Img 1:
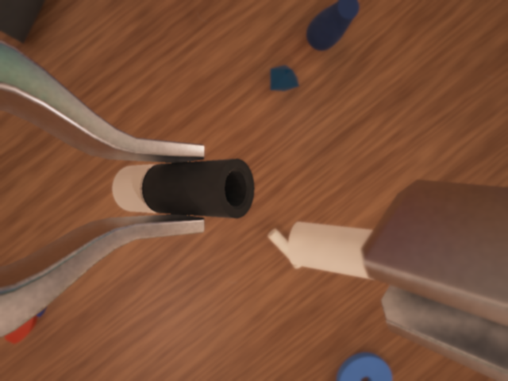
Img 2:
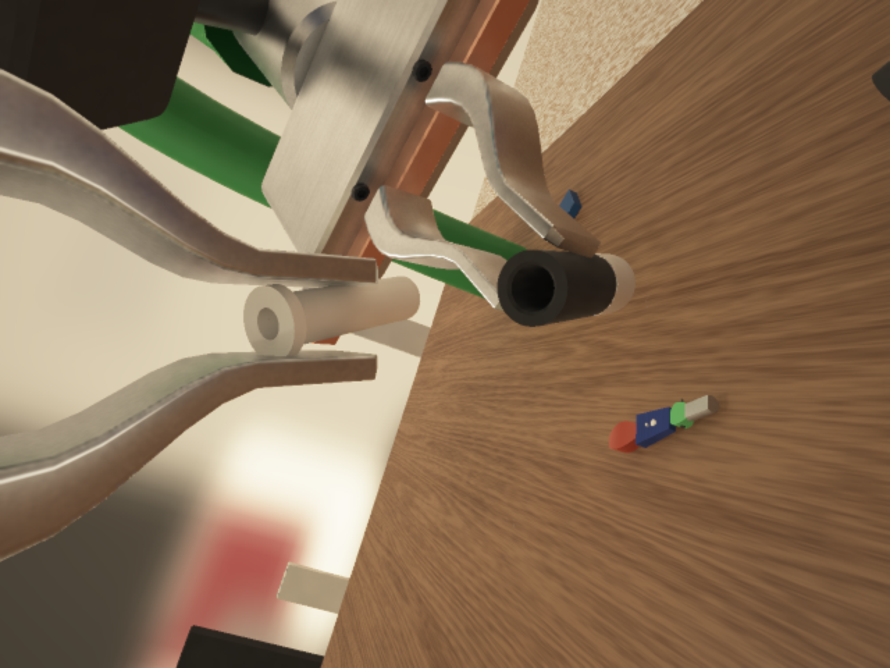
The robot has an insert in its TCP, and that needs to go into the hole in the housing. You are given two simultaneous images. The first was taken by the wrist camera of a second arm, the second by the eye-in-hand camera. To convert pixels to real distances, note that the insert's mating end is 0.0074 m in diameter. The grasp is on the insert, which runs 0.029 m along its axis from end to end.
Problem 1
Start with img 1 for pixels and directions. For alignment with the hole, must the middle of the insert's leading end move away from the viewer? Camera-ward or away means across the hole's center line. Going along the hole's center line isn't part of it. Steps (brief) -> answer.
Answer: Img 1: tip at (296, 243), hole at (237, 188)
Img 2: tip at (402, 297), hole at (530, 288)
Let g be the gap along the axis, d the offset away from img 1's camera, and s the offset downward in img 1
s ≈ 10.3 mm
In img 1 it looks 10.2 mm out along the axis: 0.8 g + 0.59 d - 0.05 s = 10.2
In img 2 it looks 21.5 mm out along the axis: 0.44 g - 0.62 d + 0.66 s = 21.5
Solving: g = 20.3 mm, d = -9.3 mm
Answer: yes
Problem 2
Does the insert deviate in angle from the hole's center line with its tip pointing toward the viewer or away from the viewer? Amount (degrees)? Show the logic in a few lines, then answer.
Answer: If it were straight, the insert would be seen about 64° from end-on
It's seen about 68° from end-on
Its tail end leans 68 - 64 = 4° away from the viewer, so its tip points toward the viewer
Answer: 4 deg toward
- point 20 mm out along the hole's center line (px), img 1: (318, 188)
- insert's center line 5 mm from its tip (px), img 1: (325, 247)
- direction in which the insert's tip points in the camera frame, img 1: [-0.84, -0.05, 0.53]
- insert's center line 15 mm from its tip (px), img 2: (341, 309)
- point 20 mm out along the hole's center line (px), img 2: (473, 292)
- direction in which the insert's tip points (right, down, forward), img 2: [0.58, -0.17, 0.80]
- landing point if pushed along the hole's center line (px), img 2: (466, 293)
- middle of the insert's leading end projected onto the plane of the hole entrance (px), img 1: (208, 233)
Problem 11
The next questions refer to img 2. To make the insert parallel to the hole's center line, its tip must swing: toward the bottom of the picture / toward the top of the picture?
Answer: down
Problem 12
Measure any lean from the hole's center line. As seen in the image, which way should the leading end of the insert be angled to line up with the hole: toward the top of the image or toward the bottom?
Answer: bottom
